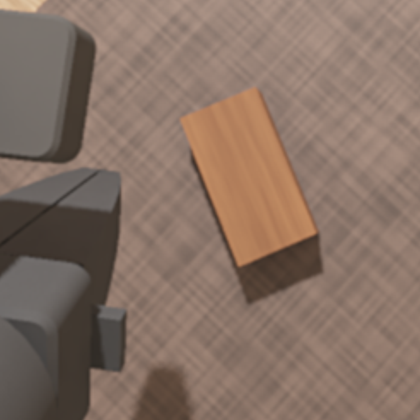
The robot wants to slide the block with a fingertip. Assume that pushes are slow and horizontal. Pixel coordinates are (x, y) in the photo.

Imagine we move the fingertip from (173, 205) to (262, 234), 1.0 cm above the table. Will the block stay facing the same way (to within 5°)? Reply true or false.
false
